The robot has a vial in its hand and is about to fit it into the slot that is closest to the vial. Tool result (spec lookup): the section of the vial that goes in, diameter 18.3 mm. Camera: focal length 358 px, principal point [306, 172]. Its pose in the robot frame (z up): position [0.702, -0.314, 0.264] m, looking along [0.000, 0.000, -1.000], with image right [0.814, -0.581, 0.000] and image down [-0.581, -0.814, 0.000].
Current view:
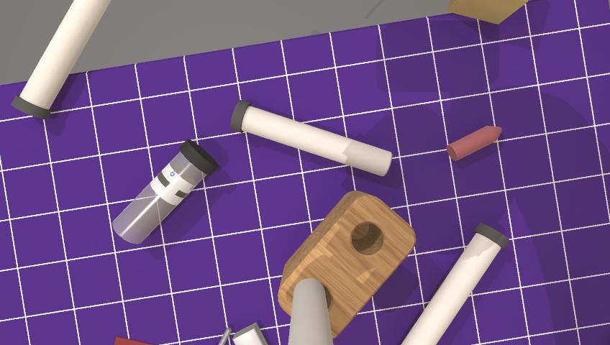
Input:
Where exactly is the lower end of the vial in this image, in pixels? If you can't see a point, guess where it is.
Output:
[309, 293]
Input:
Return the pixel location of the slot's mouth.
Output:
[315, 299]
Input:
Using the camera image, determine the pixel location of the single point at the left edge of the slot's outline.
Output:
[299, 300]
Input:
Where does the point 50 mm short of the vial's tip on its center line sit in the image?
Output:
[310, 332]
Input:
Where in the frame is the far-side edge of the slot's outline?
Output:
[316, 316]
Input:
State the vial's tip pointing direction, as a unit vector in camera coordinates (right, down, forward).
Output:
[0.00, 0.00, 1.00]
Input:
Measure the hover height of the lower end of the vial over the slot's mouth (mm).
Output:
1.7 mm
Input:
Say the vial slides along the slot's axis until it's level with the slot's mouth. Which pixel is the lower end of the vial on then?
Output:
[309, 292]
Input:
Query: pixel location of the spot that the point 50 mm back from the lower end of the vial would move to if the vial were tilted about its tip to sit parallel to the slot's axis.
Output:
[310, 332]
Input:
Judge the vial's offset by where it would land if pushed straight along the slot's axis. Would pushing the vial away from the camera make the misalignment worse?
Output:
No
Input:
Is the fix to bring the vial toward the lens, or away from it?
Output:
Away from the lens, 4.5 mm.
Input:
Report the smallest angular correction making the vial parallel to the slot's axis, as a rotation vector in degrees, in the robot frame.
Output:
[0, 0, 0]
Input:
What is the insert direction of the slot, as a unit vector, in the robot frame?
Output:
[0.00, 0.00, -1.00]
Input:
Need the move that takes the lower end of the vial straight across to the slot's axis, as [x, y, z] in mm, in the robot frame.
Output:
[0.4, -5.6, 0.0]
